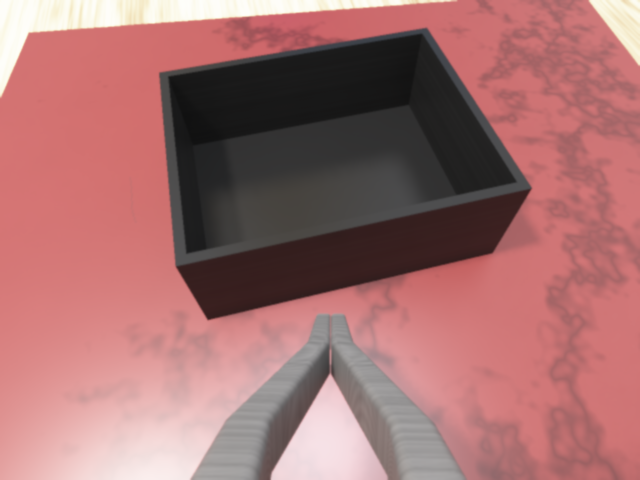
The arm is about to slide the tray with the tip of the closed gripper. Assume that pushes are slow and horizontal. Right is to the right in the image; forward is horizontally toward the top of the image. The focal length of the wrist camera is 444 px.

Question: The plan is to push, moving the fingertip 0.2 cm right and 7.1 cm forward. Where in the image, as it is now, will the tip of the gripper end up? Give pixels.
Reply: [333, 167]

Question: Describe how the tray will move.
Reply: It slides along with almost no turn.

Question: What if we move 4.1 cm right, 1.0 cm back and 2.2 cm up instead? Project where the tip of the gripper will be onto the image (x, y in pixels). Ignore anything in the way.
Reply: [480, 334]
